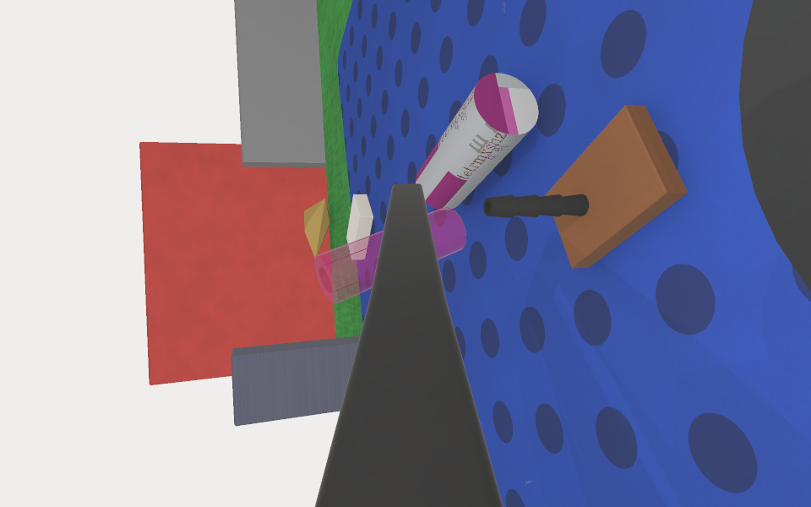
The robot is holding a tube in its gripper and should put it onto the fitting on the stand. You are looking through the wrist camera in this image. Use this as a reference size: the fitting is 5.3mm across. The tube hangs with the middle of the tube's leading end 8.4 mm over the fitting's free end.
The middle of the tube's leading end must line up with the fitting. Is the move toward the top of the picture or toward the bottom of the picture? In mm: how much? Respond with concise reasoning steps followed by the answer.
Leading end at (453, 228), fitting at (487, 206)
Gap along the axis ≈ 8.4 mm
Pushed straight on, it lands at (487, 227)
Its miss has a component of 20.5 px toward the bottom of the picture
Scale that way ≈ 4.46 px/mm
Offset = 20.5 / 4.46 = 4.6 mm
Answer: 4.6 mm up
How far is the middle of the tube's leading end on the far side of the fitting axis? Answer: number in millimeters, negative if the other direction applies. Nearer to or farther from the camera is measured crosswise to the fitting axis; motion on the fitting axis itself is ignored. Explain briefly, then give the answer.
Leading end at (453, 228), fitting at (487, 206)
Gap along the axis ≈ 8.4 mm
Pushed straight on, it lands at (487, 227)
Its miss has a component of 0.5 px to the far side
Scale that way ≈ 2.08 px/mm
Offset = 0.5 / 2.08 = 0.2 mm
Answer: +0.2
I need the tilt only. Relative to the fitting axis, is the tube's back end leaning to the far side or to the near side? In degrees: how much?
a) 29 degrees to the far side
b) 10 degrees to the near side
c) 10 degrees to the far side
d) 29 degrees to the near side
b
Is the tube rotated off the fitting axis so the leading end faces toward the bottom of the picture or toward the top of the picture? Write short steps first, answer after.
Leading end at (453, 228)
30 mm back along its center line: (329, 278)
If it were straight, that would be at (315, 232)
The difference has a component of 44.1 px toward the bottom of the picture
At about 5.05 px/mm, that's 44.1 / 5.05 = 8.7 mm
Its back end leans asin(8.7 / 30) = 17° that way, so its leading end points toward the top of the picture
Answer: Up
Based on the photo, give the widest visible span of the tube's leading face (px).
45
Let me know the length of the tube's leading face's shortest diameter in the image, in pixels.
24
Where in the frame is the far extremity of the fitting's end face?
(483, 207)
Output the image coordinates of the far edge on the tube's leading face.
(441, 229)
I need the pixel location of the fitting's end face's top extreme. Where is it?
(487, 197)
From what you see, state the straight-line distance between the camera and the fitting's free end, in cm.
11.4 cm
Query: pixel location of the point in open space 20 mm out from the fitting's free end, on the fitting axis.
(402, 208)
